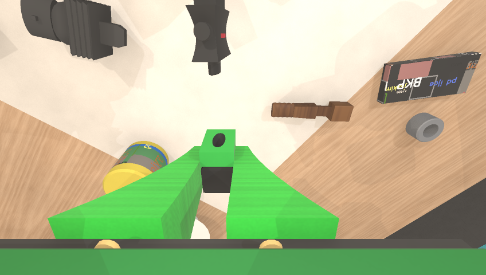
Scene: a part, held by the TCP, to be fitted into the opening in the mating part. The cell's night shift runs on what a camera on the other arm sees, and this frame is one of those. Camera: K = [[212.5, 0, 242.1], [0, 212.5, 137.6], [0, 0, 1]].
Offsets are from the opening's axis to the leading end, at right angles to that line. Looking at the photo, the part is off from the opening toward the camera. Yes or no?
No

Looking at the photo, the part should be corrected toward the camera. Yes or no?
Yes

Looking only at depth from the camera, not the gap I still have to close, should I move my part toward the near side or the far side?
Toward the near side.
